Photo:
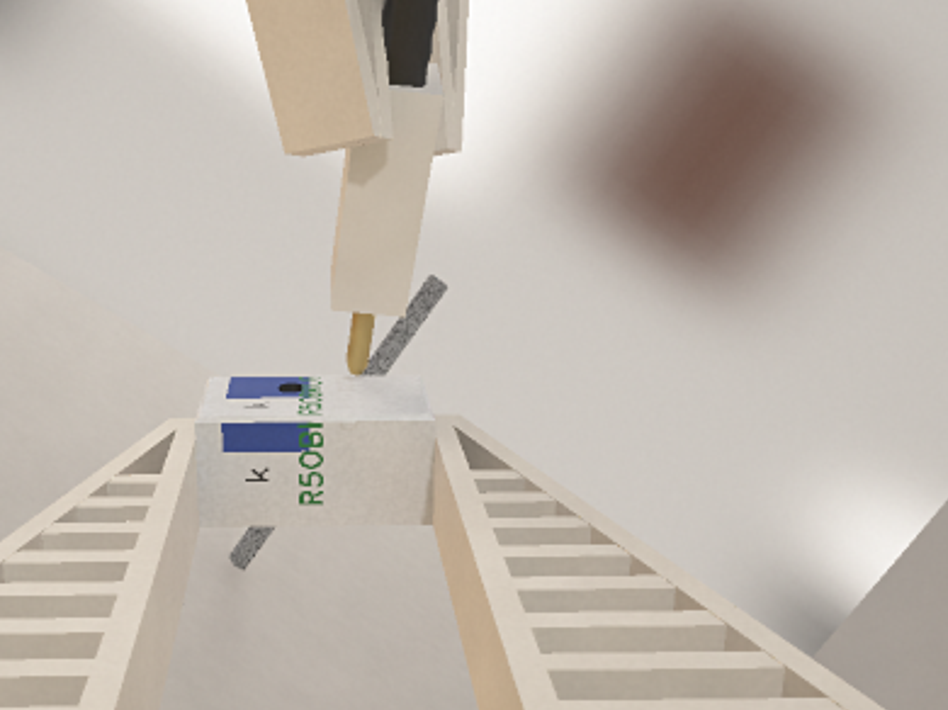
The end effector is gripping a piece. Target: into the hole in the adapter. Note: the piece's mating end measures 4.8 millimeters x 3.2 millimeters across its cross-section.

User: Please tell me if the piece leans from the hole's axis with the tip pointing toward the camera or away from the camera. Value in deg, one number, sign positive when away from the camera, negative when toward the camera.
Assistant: +18
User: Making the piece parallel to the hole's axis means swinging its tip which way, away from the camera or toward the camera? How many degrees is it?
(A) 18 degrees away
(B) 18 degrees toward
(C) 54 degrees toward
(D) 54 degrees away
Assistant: B
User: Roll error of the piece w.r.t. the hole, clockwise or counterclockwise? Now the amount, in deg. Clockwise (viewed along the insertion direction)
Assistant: Unclear from this view: somewhere between 13 degrees clockwise and 22 degrees counterclockwise. A closer look or another angle would help.
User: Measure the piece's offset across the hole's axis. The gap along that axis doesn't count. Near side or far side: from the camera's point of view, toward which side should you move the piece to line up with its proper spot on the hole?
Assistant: Near side
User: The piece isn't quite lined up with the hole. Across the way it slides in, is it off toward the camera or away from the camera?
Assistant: away
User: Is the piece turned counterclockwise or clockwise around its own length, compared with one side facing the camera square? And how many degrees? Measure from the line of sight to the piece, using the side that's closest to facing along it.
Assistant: Unclear from this view: probably between 17 degrees clockwise and 18 degrees counterclockwise. A closer look or another angle would help.
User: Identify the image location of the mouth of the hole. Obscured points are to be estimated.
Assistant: [290, 387]
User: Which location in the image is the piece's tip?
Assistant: [355, 369]
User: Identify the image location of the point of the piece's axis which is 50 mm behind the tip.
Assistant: [406, 30]
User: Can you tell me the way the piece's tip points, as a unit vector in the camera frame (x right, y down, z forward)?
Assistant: [-0.10, 0.78, 0.62]
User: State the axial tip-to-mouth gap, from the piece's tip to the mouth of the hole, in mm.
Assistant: 1.8 mm
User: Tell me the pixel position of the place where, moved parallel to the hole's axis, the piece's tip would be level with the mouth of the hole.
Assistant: [355, 381]
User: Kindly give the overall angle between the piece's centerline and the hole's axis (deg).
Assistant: 19 degrees
